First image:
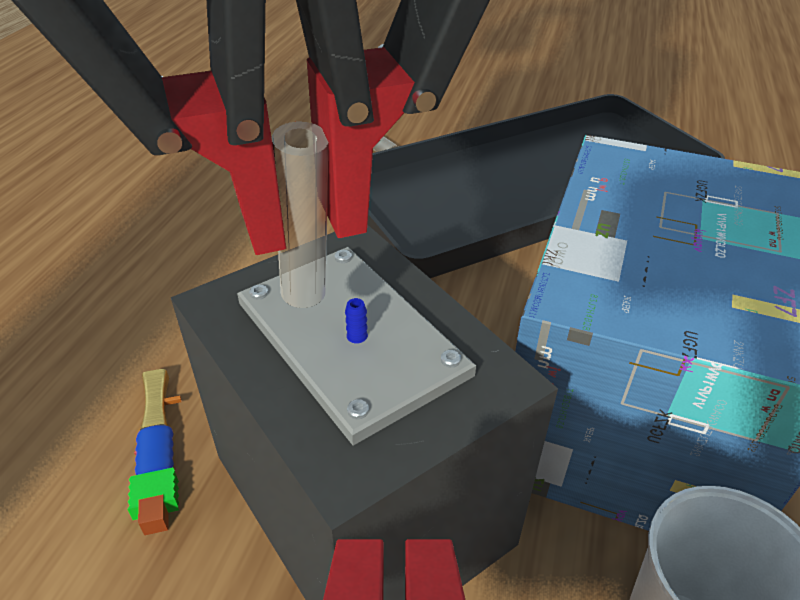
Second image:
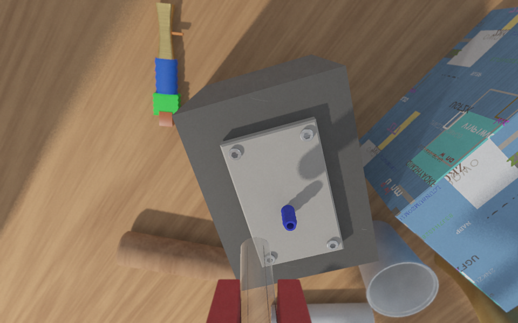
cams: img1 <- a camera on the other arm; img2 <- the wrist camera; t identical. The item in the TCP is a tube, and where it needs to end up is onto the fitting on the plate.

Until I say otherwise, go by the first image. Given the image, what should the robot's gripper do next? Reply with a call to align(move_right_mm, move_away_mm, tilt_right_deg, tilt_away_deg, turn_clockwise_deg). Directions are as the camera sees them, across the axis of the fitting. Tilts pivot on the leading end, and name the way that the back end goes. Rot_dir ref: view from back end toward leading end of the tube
align(14.6, 6.2, -4, 8, 0)
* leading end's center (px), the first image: (303, 291)
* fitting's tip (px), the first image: (355, 303)
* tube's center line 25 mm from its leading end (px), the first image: (302, 225)
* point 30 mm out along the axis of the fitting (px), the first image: (351, 221)
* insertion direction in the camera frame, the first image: [0.00, 0.74, 0.67]
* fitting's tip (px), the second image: (290, 226)
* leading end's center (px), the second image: (255, 247)
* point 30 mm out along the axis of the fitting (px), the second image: (297, 271)
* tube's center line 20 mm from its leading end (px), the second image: (257, 287)
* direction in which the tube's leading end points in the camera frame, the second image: [-0.04, -0.51, 0.86]
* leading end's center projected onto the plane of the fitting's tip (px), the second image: (255, 231)
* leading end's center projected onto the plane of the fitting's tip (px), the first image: (306, 322)
